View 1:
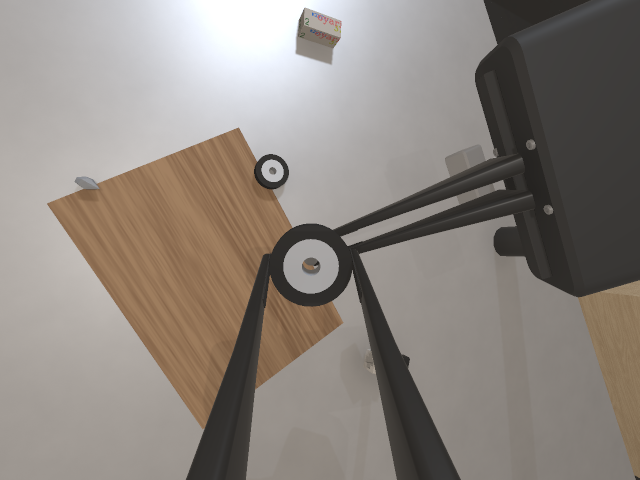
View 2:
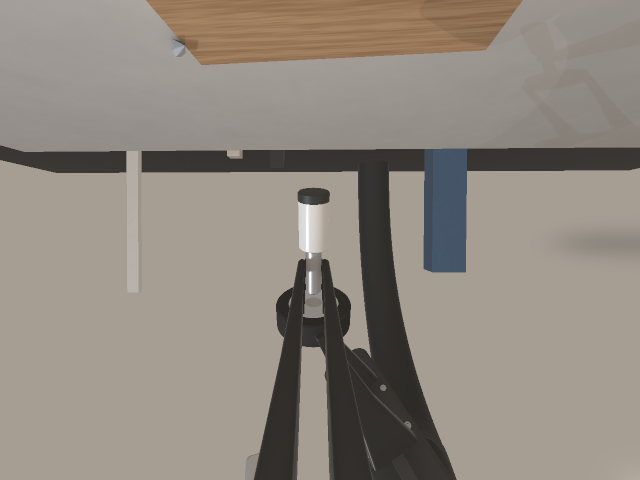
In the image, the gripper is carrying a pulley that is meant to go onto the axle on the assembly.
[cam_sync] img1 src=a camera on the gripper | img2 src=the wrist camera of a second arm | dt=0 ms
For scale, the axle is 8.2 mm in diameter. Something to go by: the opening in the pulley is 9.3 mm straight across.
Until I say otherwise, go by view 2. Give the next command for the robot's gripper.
It's lined up and straight, so slide it straight on.
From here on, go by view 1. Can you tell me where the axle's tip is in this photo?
(310, 259)
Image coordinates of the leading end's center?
(310, 261)
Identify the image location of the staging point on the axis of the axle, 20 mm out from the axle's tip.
(311, 266)
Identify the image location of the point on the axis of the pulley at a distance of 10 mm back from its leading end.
(311, 265)
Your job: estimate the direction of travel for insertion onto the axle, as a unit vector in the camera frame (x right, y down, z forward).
[-0.04, -0.13, 0.99]
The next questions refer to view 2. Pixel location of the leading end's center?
(313, 302)
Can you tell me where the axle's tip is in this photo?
(313, 292)
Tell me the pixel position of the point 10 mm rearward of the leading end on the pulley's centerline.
(313, 316)
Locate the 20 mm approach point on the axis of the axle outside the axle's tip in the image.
(313, 321)
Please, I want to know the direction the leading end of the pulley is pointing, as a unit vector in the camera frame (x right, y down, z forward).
[0.01, -0.92, -0.39]
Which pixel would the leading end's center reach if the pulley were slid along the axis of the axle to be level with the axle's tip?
(313, 292)
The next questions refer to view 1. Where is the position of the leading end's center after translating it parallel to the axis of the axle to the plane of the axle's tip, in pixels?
(310, 259)
